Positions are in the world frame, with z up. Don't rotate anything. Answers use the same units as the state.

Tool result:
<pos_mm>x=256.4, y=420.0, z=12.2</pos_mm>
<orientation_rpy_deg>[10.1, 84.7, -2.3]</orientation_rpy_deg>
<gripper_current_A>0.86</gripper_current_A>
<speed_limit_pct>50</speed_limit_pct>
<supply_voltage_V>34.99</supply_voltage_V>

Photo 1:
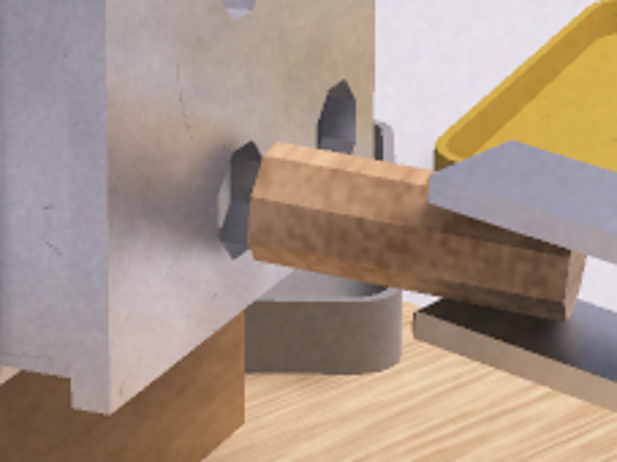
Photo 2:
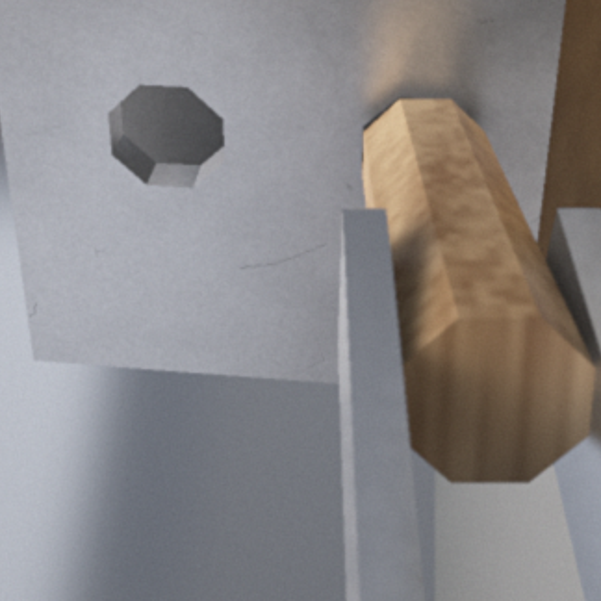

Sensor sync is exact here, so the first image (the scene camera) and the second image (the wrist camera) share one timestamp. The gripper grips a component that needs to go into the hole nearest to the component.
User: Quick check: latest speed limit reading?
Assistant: 50%
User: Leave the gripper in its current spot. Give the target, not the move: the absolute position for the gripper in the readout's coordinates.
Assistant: x=256.4, y=420.0, z=12.2
